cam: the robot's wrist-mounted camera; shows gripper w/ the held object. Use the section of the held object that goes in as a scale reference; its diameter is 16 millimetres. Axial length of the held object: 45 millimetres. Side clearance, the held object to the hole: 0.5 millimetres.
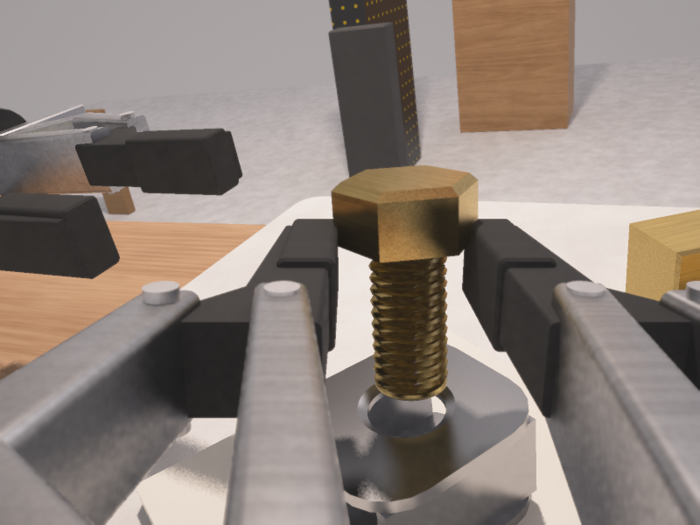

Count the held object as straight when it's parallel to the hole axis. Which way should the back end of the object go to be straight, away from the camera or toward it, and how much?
Toward the camera, 6.5 degrees.
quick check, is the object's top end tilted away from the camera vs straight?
yes
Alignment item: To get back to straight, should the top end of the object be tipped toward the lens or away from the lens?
The top end should be tipped 6.5° toward the lens.
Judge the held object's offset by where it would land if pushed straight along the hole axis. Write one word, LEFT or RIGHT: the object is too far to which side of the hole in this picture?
RIGHT
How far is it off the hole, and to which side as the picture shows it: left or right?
2 mm to the right
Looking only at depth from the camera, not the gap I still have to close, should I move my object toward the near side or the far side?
Toward the near side.
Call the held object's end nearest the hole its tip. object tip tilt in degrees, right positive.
-4.5
